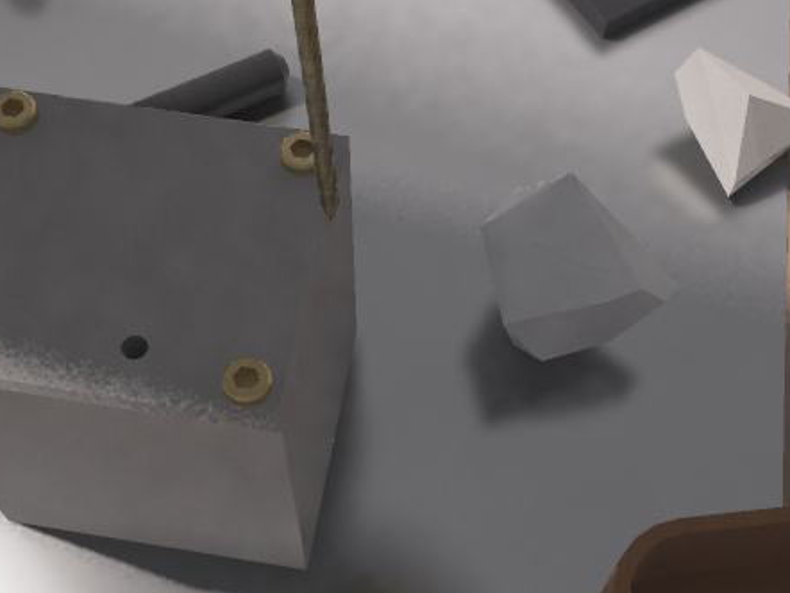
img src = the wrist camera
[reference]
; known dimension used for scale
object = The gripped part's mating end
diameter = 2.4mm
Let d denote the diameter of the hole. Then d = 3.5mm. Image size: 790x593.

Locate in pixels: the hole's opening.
(134, 347)
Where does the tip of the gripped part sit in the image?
(332, 222)
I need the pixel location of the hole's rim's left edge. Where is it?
(120, 350)
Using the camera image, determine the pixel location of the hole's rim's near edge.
(136, 359)
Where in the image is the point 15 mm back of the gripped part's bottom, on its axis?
(319, 128)
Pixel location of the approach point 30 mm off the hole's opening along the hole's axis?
(78, 204)
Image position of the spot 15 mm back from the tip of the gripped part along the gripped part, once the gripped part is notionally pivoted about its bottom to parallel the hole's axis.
(327, 143)
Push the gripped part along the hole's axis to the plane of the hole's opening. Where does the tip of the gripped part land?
(335, 267)
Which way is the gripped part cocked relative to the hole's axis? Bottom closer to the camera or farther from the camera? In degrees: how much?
9 degrees closer
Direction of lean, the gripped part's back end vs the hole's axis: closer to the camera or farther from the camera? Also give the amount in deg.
9 degrees farther
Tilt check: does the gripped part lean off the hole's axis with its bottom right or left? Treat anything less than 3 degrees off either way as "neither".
neither
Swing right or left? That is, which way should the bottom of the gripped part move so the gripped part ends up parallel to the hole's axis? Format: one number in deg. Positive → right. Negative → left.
-1
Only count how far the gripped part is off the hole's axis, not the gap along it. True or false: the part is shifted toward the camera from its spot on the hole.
False
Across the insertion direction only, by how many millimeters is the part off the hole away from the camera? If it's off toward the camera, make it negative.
+6.0 mm
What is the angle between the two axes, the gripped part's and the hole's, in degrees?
10
